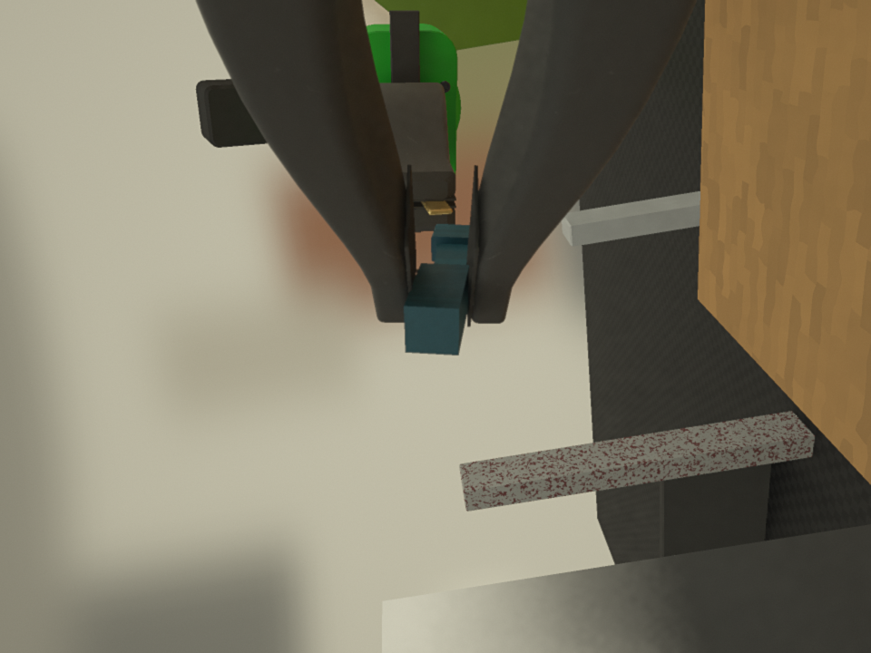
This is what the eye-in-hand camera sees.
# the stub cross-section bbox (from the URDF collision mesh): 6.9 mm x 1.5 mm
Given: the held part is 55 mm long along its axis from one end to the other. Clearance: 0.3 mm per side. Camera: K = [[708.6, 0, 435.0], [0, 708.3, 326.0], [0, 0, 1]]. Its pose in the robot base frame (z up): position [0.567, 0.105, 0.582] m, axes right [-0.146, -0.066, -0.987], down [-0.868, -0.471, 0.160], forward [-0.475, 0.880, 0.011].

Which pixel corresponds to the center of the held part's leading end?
(459, 236)
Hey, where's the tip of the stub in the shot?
(440, 212)
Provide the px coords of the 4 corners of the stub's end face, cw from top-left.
(429, 210), (452, 208), (452, 213), (429, 215)
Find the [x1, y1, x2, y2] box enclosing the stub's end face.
[429, 208, 452, 215]
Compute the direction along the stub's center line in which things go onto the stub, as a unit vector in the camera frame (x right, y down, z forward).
[-0.21, -0.44, 0.87]
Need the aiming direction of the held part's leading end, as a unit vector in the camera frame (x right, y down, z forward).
[0.13, -0.45, 0.89]
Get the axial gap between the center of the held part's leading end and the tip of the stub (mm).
21.9 mm
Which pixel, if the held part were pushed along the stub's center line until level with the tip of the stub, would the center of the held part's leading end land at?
(440, 211)
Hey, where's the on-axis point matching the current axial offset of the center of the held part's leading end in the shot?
(459, 237)
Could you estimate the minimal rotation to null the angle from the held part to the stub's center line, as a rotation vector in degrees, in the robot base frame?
[19, 0, -3]
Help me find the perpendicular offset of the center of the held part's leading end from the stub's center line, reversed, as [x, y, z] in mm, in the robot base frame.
[-0.2, 0.0, 0.1]
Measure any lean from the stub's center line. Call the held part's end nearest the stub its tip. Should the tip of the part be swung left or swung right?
It should be swung left.
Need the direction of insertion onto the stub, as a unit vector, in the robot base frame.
[0.00, 0.99, 0.15]
